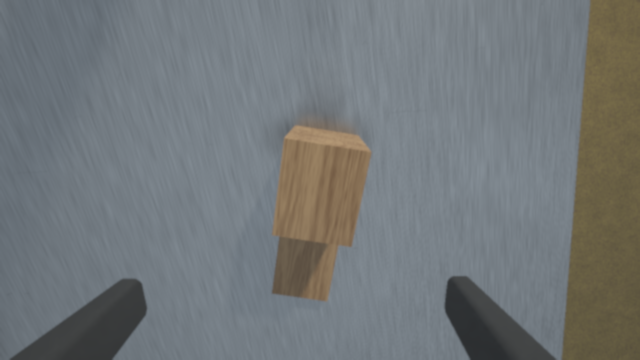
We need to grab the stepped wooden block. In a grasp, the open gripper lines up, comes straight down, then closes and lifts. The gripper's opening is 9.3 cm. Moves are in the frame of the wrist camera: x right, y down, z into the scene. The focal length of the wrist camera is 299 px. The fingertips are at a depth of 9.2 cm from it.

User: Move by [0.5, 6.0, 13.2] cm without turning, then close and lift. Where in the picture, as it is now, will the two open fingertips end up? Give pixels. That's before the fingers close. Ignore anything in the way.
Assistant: [254, 307] and [378, 307]

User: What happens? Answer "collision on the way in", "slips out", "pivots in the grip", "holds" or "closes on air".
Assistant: closes on air
